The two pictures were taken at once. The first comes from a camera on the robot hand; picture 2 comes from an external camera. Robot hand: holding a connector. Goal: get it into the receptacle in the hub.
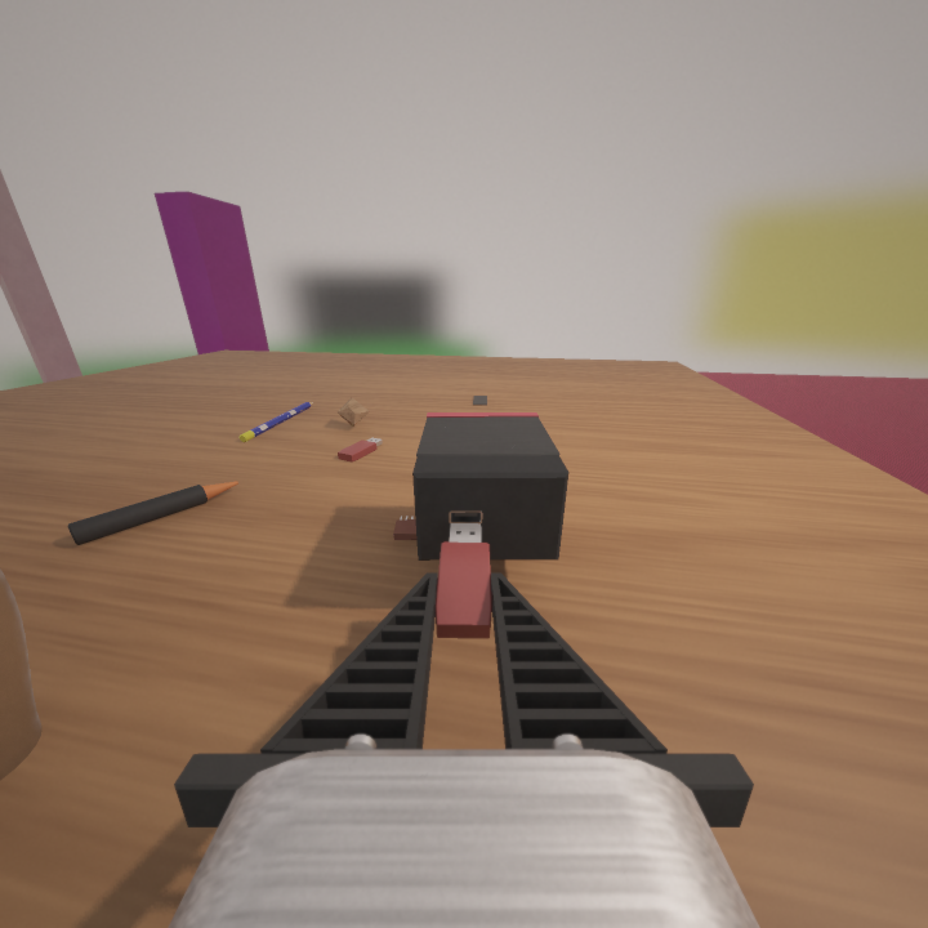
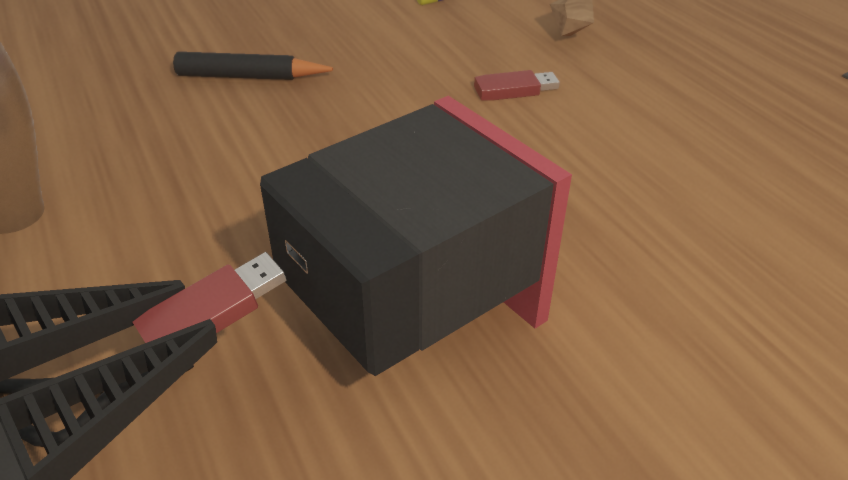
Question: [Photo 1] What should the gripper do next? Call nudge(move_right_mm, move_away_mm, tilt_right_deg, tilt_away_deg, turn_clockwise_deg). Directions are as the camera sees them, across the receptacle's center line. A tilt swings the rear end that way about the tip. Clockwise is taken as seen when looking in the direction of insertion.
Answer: nudge(0.1, 0.1, 1, -8, 0)
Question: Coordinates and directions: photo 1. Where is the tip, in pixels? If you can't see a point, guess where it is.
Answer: (465, 527)
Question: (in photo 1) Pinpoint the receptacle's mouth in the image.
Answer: (465, 517)
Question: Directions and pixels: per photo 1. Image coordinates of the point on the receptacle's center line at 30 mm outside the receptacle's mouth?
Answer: (466, 564)
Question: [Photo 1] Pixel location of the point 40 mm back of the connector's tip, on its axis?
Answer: (463, 614)
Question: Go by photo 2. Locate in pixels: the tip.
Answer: (276, 265)
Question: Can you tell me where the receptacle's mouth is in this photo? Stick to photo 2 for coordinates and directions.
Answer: (296, 256)
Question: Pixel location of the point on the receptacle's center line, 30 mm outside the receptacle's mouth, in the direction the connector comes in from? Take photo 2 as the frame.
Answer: (212, 296)
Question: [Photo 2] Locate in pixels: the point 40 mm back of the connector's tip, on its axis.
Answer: (163, 332)
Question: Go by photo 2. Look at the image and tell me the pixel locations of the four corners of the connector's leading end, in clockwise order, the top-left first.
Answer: (265, 251), (283, 271), (287, 280), (269, 260)
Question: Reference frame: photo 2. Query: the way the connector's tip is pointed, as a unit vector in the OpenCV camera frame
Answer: [0.79, -0.50, 0.36]
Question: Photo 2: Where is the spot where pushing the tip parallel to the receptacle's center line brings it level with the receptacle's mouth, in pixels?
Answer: (296, 256)
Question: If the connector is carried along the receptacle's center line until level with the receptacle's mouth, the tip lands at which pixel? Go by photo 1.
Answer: (465, 517)
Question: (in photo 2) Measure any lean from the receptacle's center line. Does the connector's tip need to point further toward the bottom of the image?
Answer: Yes
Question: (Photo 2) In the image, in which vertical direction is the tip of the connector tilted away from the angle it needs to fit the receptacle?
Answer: Up
